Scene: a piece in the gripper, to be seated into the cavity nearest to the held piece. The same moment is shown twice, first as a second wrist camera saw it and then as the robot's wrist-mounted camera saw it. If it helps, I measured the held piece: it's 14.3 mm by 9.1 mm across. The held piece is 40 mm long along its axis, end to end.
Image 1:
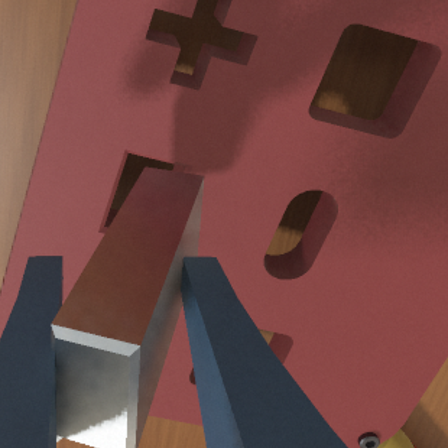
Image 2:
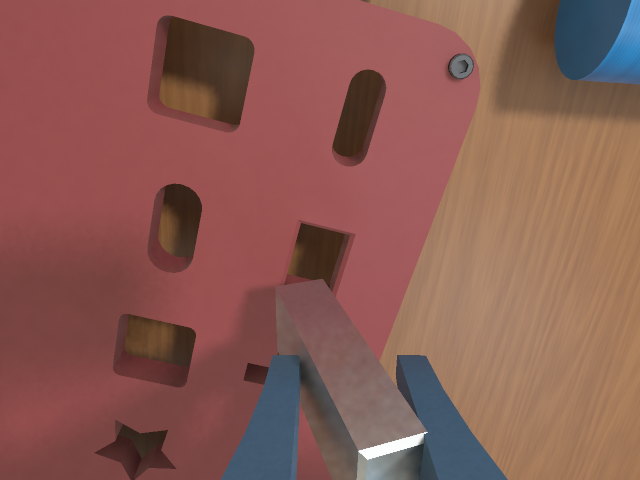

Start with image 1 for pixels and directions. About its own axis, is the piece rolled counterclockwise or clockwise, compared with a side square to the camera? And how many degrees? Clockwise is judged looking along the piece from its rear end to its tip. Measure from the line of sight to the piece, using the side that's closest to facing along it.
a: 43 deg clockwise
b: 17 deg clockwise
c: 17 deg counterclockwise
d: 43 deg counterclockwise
c

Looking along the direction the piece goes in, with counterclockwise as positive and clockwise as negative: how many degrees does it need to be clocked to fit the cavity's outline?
-15°

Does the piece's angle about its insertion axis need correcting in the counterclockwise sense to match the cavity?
No.

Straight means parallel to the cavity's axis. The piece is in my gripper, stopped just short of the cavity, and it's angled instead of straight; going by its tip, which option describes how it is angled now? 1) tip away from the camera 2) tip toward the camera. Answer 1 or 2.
1

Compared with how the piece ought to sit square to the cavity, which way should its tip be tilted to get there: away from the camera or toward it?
Toward it

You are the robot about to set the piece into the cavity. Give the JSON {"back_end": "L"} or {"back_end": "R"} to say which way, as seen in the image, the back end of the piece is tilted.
{"back_end": "L"}

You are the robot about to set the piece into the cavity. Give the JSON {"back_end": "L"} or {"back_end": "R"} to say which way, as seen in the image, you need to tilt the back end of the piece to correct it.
{"back_end": "R"}

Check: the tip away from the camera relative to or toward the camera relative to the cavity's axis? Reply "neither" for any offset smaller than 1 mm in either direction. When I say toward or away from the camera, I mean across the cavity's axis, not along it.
toward

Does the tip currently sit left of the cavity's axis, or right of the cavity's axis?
right
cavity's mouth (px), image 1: (144, 199)
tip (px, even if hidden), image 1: (172, 210)
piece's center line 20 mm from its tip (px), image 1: (141, 282)
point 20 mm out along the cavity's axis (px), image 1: (156, 270)
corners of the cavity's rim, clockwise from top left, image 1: (128, 155), (186, 169), (159, 241), (104, 229)
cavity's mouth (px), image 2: (315, 264)
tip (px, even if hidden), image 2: (298, 312)
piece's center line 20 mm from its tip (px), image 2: (334, 380)
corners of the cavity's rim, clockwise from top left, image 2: (300, 224), (350, 236), (330, 301), (282, 290)
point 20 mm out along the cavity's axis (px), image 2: (315, 315)
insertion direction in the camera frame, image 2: [0.00, -0.40, 0.92]
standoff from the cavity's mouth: 11.2 mm
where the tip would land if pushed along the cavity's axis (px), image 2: (300, 284)
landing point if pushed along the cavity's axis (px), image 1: (164, 175)
